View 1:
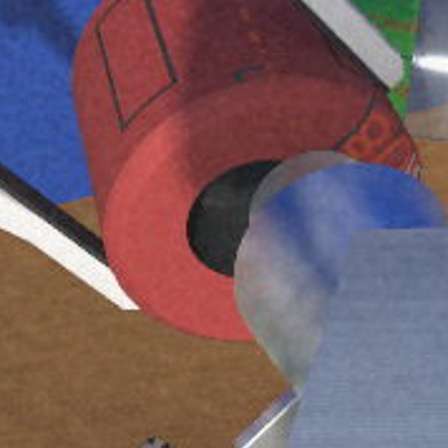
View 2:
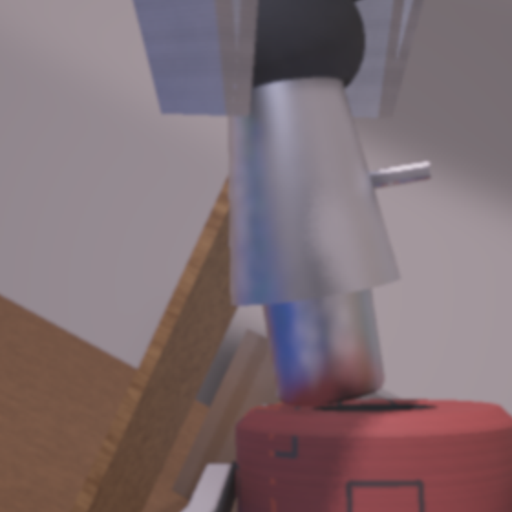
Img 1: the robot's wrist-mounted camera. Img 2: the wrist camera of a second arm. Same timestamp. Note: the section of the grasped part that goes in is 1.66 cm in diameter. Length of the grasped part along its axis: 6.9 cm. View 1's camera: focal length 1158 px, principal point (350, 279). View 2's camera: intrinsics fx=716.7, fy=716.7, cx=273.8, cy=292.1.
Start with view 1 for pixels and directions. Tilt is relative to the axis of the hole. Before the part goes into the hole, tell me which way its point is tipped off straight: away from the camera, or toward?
Away

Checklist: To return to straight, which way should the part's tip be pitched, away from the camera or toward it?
The tip should be pitched 12° toward the camera.

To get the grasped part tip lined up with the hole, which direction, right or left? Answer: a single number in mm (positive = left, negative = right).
6.6

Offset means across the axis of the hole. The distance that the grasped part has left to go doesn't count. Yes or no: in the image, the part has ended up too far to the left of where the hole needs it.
No

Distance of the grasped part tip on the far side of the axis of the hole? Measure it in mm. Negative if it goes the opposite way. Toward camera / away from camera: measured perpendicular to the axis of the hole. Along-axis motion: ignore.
-0.2

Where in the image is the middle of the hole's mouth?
(260, 221)

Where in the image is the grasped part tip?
(314, 211)

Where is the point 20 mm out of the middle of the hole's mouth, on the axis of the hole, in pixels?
(300, 330)

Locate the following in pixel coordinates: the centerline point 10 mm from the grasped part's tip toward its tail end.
(335, 247)

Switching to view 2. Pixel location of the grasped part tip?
(331, 391)

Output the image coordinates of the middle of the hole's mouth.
(374, 407)

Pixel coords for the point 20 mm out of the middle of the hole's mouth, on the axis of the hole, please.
(369, 272)

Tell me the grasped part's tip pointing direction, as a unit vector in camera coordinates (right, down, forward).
[0.16, 0.98, 0.07]

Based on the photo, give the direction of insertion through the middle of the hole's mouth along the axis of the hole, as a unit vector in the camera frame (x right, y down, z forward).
[0.02, 1.00, -0.09]

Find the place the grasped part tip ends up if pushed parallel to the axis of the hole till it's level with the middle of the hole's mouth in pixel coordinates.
(331, 407)

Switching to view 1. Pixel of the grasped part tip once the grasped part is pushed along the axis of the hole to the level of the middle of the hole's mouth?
(309, 199)

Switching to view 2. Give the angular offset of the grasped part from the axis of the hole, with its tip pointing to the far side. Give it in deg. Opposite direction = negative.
10

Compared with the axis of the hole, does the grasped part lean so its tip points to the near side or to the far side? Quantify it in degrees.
Far side, 10°
